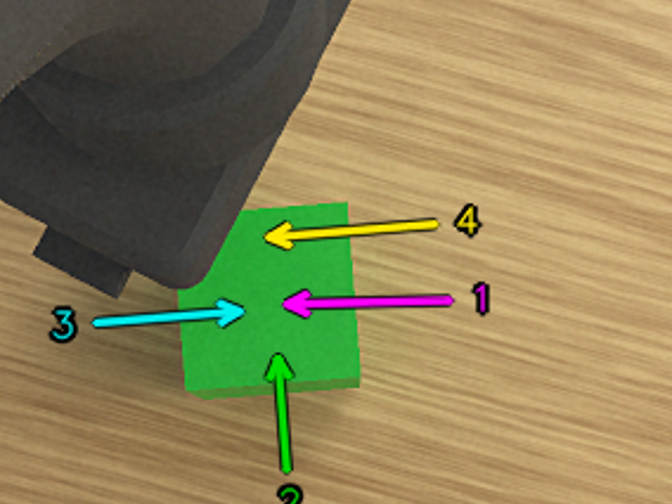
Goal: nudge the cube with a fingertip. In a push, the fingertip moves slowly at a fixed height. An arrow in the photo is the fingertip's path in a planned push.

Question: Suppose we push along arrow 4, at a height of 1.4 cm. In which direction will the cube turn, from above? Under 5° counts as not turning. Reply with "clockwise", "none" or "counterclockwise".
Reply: counterclockwise
